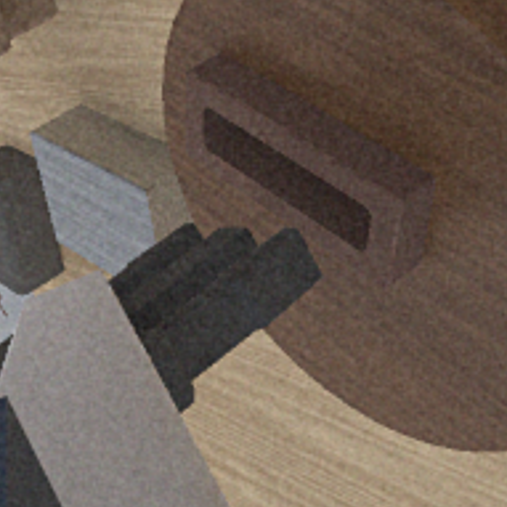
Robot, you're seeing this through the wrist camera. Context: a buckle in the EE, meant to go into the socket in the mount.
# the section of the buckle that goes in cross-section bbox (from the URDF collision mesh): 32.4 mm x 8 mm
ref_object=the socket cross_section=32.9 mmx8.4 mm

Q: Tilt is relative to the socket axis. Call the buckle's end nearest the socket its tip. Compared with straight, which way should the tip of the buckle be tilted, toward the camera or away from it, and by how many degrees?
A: Away from the camera, 5°
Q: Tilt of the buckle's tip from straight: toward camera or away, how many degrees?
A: Toward, 5°
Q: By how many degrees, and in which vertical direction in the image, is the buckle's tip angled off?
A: 4° up
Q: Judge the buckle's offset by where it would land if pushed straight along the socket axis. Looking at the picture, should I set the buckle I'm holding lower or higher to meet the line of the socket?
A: higher
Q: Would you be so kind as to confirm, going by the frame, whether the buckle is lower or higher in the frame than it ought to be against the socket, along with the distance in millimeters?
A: Lower, 6 mm
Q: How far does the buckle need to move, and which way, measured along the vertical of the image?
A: 6 mm toward the top
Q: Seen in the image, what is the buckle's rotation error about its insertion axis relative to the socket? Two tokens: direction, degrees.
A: anticlockwise 35
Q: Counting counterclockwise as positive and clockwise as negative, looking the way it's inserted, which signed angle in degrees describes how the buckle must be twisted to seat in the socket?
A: -35°
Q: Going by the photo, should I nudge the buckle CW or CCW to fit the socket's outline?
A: Nudge it 35° CW.
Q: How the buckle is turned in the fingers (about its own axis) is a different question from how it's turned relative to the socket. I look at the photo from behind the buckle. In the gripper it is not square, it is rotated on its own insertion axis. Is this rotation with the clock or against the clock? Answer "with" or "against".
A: against
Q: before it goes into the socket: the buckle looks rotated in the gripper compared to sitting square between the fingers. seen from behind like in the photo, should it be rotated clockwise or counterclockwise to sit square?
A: clockwise
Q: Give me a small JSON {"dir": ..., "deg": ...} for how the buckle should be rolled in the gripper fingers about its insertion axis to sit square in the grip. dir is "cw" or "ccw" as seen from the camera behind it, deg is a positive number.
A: {"dir": "cw", "deg": 6}
